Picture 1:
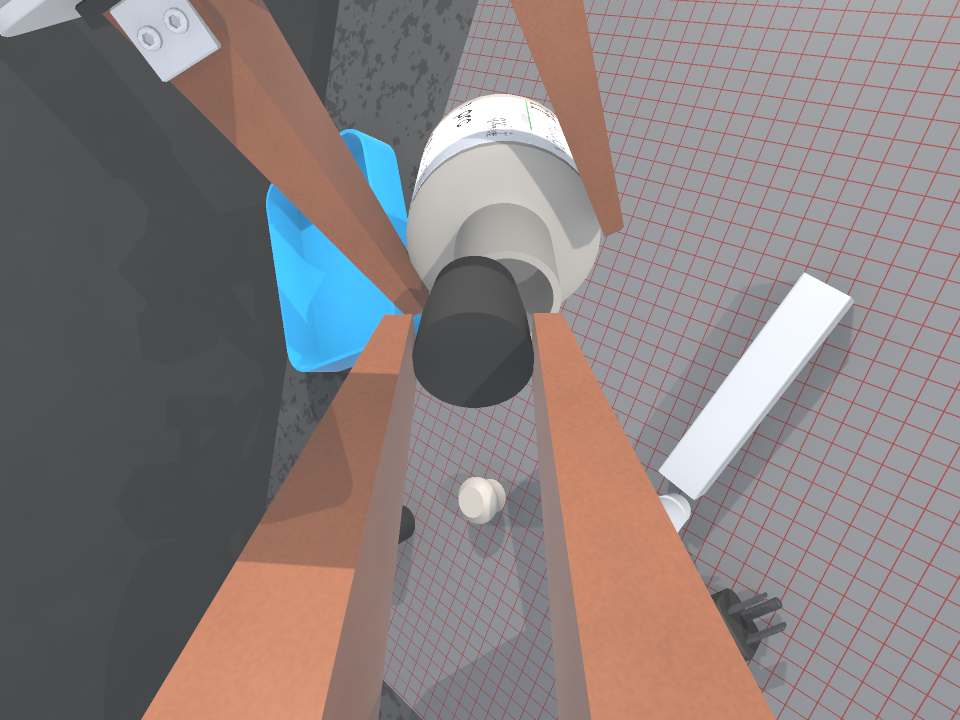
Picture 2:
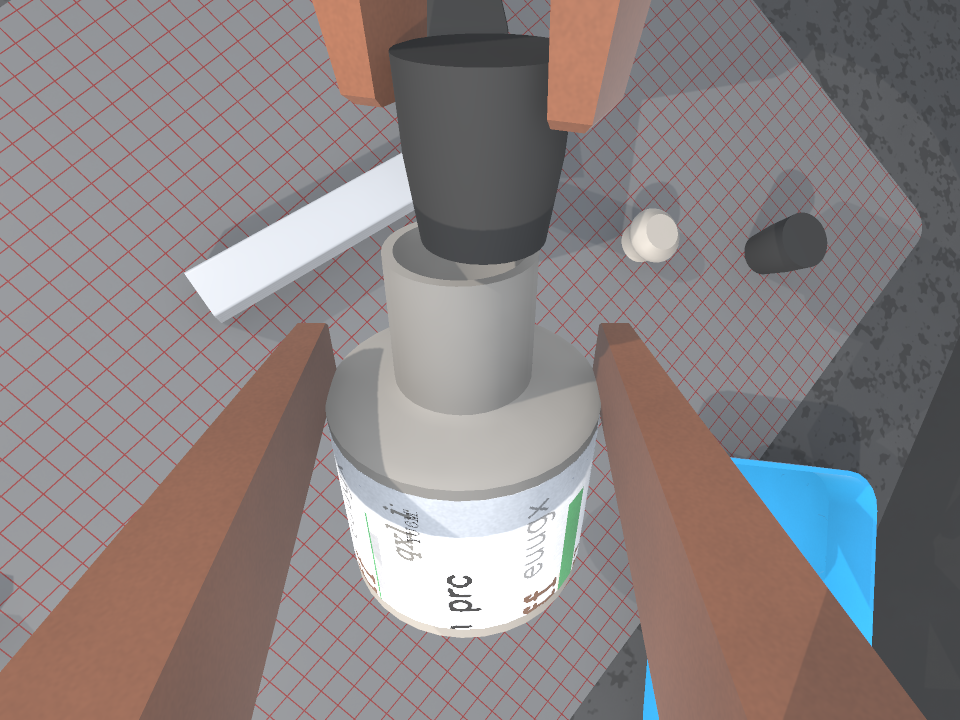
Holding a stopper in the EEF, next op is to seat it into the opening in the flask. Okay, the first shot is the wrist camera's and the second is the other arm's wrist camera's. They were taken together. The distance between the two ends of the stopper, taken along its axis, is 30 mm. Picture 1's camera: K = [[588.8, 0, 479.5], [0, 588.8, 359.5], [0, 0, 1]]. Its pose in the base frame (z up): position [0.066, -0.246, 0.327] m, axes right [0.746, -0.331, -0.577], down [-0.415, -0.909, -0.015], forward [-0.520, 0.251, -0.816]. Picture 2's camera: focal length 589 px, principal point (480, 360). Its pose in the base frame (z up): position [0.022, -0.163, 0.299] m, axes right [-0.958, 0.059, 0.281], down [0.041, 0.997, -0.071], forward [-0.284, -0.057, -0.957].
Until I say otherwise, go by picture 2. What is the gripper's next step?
Move the stopper 4.3 mm to the left and 10.2 mm further from the camera. Then slide it straight in.
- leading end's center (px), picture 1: (475, 292)
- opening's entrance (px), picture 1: (505, 300)
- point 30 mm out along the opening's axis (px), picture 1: (509, 368)
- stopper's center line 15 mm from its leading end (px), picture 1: (474, 325)
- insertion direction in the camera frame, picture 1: [0.01, -0.63, 0.78]
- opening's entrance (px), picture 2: (460, 247)
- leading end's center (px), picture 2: (483, 235)
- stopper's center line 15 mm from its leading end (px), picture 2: (483, 149)
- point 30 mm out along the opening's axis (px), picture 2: (456, 83)
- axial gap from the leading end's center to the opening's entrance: 7.2 mm
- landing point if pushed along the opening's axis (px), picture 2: (483, 271)
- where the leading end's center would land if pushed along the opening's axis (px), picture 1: (475, 278)
